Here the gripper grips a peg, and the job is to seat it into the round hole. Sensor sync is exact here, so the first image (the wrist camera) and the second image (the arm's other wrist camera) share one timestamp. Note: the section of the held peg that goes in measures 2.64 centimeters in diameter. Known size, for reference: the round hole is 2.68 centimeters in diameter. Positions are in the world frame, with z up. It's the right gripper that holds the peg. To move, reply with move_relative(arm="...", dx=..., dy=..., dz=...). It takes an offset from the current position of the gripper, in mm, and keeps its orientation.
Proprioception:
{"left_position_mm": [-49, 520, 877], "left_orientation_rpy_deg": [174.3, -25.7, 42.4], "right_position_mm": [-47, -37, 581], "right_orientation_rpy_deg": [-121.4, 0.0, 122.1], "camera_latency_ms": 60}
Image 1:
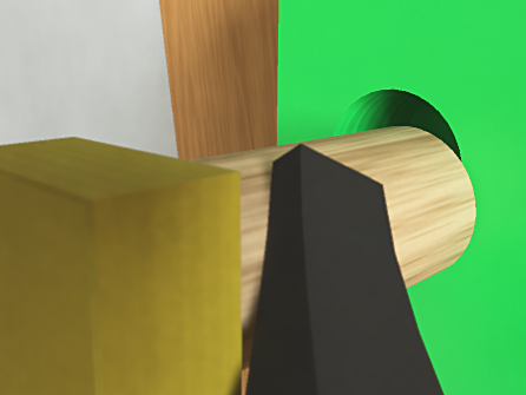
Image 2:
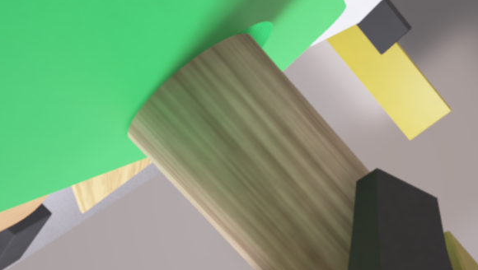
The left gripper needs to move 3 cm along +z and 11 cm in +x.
move_relative(arm="left", dx=110, dy=0, dz=30)
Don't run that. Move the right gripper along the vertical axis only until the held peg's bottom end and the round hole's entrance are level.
move_relative(arm="right", dx=0, dy=0, dz=0)
